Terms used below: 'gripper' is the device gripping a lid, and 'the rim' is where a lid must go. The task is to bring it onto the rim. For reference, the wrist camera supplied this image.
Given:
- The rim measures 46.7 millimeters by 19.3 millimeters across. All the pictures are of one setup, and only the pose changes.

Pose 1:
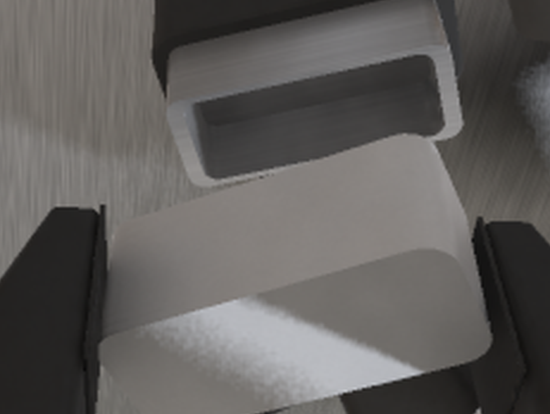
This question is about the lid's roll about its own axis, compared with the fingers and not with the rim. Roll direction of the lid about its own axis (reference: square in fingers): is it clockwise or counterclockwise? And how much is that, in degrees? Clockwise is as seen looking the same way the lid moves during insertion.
Counterclockwise, 27 degrees

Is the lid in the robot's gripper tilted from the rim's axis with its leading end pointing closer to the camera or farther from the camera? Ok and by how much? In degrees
Closer, 1 degree

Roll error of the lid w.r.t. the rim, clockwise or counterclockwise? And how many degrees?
Counterclockwise, 10 degrees

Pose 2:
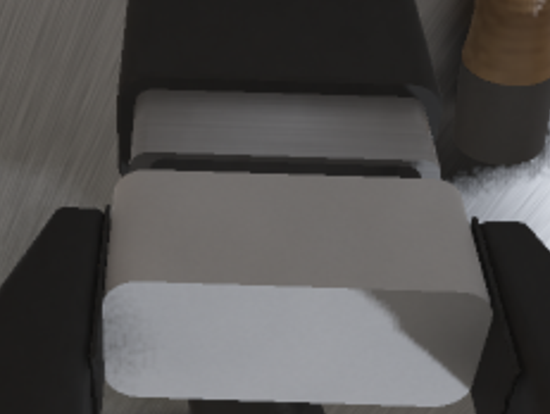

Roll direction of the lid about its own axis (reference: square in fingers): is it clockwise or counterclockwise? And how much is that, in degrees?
0 degrees

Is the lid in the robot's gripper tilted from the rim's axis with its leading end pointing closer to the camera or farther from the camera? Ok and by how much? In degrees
0 degrees

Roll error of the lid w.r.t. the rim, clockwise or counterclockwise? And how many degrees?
0 degrees

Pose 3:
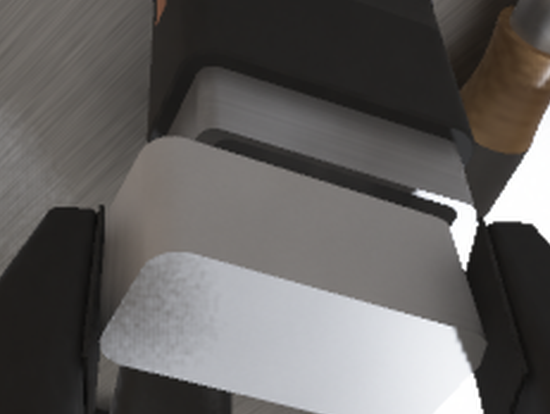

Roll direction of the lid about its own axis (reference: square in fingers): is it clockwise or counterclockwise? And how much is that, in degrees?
Clockwise, 22 degrees

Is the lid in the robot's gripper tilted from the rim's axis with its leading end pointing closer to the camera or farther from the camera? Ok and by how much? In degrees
Closer, 2 degrees

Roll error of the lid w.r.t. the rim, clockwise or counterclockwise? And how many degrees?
Clockwise, 3 degrees

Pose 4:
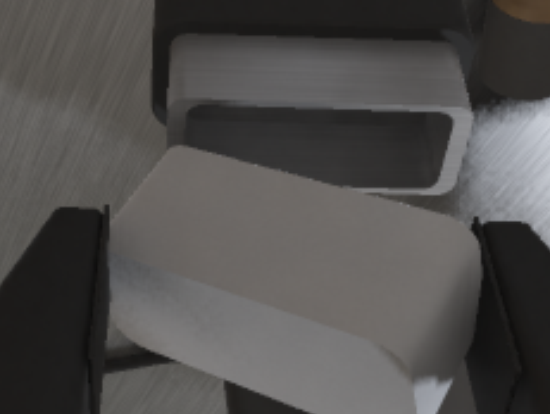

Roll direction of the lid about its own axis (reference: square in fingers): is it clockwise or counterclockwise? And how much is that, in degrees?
Counterclockwise, 17 degrees

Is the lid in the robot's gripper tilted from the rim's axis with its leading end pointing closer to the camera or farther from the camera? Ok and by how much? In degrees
Closer, 2 degrees

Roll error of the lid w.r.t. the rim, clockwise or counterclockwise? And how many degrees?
Counterclockwise, 15 degrees

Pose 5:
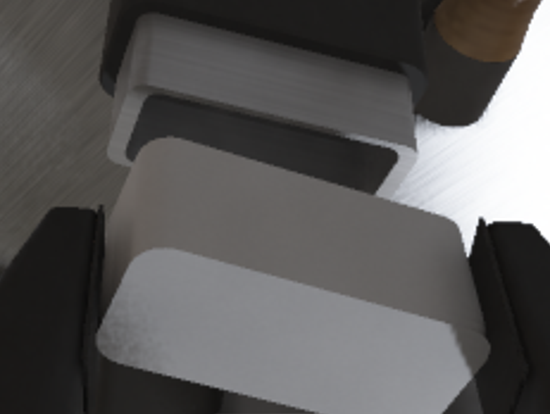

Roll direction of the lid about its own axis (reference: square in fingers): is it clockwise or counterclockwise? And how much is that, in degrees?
Clockwise, 18 degrees

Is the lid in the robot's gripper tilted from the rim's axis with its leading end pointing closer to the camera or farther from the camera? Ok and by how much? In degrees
Farther, 10 degrees

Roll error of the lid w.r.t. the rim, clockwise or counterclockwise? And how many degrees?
Clockwise, 4 degrees
